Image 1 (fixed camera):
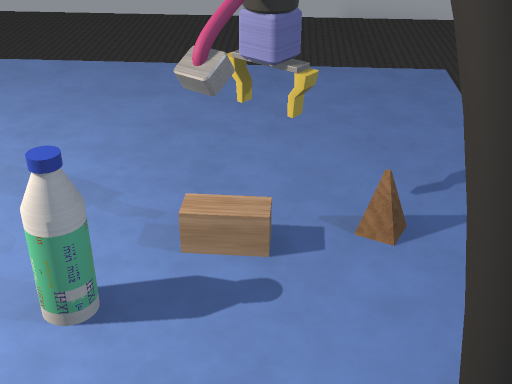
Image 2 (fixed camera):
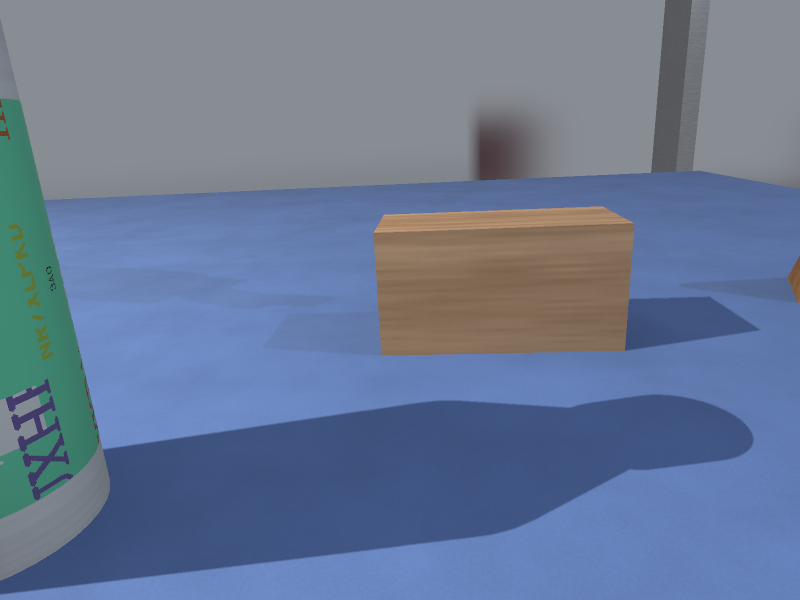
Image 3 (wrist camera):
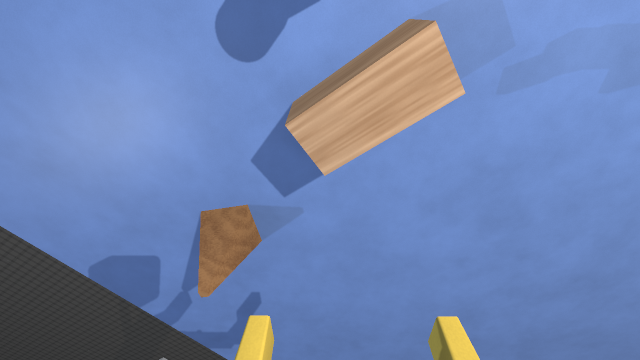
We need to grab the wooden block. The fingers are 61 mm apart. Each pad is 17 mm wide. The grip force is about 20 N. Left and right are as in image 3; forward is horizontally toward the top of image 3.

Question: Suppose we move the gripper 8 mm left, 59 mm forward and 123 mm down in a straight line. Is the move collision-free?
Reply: No.
